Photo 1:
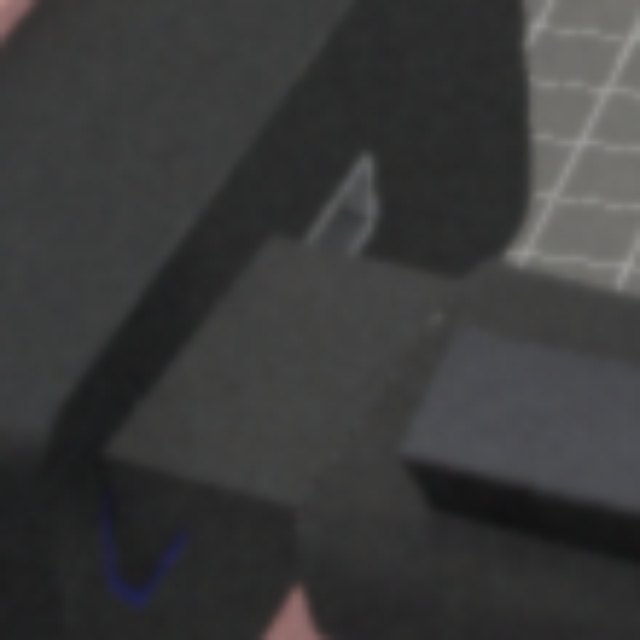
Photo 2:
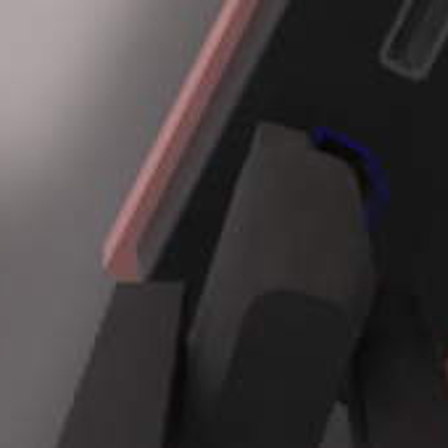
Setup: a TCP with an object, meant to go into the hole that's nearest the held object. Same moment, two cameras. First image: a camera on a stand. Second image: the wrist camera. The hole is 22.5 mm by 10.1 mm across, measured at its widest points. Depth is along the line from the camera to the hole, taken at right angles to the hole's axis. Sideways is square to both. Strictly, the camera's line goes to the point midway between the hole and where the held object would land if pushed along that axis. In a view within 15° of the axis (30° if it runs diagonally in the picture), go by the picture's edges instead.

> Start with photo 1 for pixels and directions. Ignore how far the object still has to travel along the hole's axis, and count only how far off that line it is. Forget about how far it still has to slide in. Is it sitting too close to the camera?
Yes
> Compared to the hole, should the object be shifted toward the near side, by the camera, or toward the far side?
Toward the far side, 4.4 mm.
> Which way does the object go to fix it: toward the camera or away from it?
Away from the camera, 4.4 mm.
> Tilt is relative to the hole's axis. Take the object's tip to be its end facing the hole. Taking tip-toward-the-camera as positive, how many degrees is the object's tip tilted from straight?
-9.1 degrees
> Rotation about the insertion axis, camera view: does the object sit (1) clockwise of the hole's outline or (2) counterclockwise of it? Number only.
2
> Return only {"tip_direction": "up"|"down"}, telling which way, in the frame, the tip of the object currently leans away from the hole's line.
{"tip_direction": "up"}
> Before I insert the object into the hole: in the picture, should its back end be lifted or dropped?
Lifted
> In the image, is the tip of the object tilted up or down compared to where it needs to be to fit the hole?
up
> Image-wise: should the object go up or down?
Down
